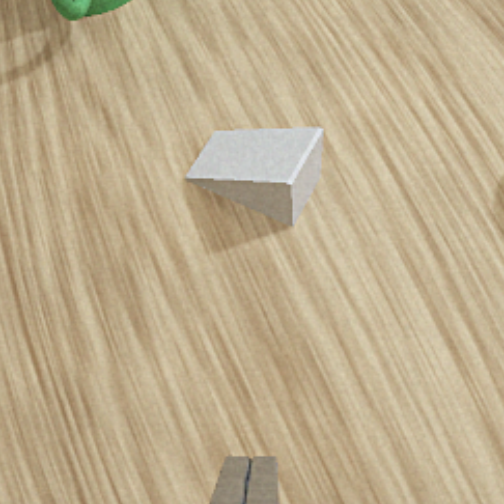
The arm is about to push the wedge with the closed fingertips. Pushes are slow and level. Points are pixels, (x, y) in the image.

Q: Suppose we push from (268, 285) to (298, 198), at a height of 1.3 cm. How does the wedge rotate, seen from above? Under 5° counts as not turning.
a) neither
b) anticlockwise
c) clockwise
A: b
